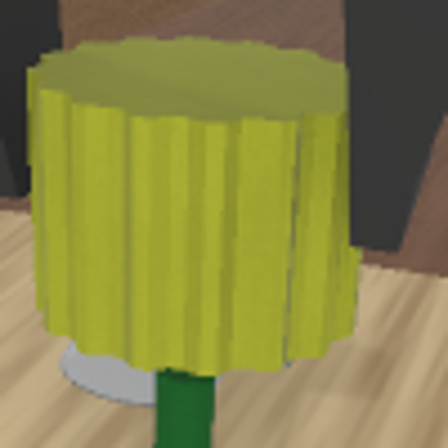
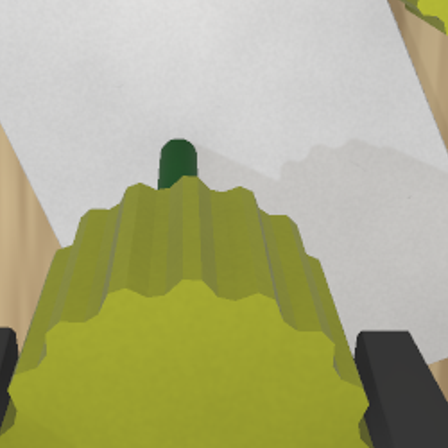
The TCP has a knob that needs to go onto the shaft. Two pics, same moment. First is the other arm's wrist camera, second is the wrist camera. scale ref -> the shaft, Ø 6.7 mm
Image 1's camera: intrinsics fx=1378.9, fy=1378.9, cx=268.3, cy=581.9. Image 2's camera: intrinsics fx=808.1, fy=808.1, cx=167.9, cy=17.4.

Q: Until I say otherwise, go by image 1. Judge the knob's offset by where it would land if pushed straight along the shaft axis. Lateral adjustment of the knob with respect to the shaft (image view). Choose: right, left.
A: Left
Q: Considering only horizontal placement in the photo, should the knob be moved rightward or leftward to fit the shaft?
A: It should be moved leftward.
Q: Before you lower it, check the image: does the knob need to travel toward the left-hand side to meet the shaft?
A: Yes
